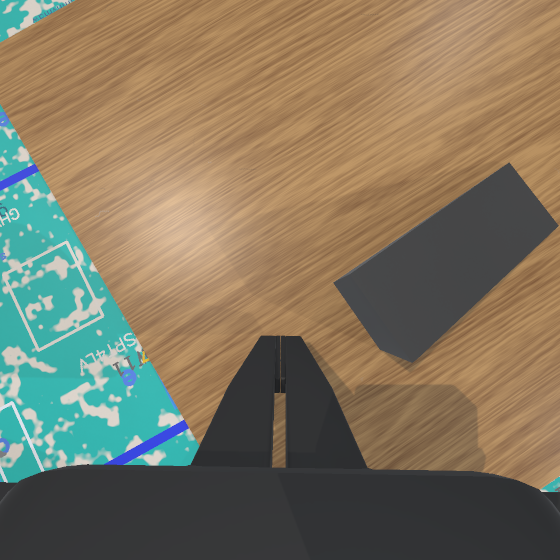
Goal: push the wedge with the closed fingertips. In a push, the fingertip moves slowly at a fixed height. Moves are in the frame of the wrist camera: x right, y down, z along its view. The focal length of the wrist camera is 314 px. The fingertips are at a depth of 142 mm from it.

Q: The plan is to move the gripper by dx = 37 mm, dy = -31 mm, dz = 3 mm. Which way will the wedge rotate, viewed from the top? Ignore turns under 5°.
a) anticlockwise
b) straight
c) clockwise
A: c

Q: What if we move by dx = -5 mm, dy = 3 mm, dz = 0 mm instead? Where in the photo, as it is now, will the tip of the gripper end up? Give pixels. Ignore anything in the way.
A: (270, 348)
